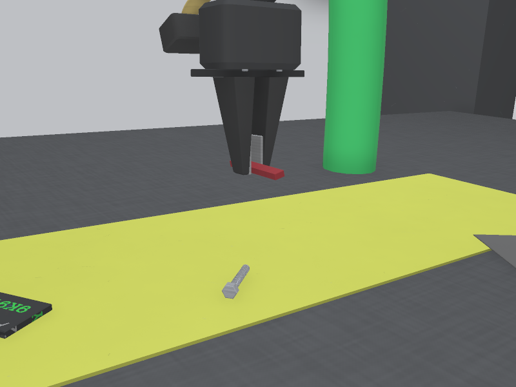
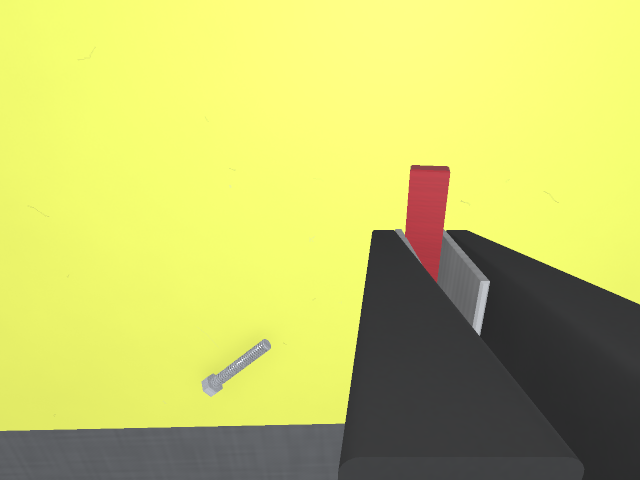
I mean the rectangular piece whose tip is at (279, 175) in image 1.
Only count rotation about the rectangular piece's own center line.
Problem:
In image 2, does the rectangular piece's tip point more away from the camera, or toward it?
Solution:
Away

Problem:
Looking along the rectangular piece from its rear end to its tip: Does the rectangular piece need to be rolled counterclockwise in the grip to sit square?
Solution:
Yes

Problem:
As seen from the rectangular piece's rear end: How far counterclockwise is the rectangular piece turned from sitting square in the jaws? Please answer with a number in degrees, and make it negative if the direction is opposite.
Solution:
-14

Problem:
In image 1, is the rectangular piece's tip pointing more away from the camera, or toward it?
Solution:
Toward

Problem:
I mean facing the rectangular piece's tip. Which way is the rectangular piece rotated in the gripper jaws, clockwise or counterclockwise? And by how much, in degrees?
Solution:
Counterclockwise, 14 deg
